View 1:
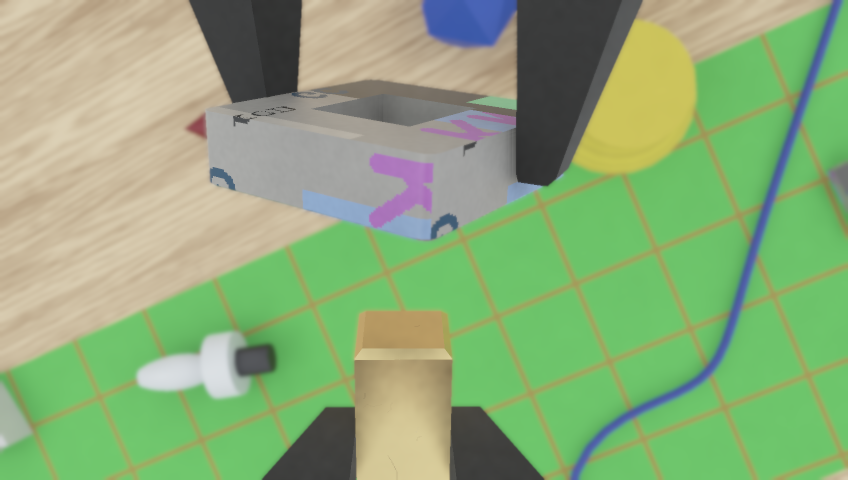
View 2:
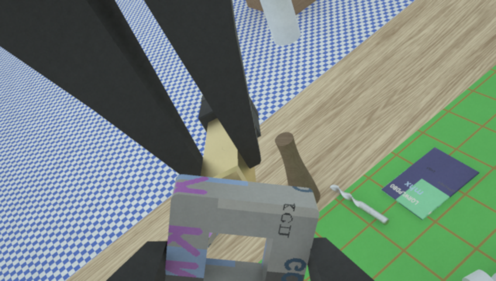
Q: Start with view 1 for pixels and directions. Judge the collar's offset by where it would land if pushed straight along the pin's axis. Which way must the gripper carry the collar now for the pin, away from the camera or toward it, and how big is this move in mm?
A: Toward the camera, 2.3 mm.

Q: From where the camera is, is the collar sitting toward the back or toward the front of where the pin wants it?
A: back

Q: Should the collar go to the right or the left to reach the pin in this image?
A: The right

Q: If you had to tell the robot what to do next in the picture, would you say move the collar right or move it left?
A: I'd say move it right.

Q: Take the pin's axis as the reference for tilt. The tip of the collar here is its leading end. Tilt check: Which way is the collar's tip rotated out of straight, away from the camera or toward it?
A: The tip is rotated 1.7° toward the camera.

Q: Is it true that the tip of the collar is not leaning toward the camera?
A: No
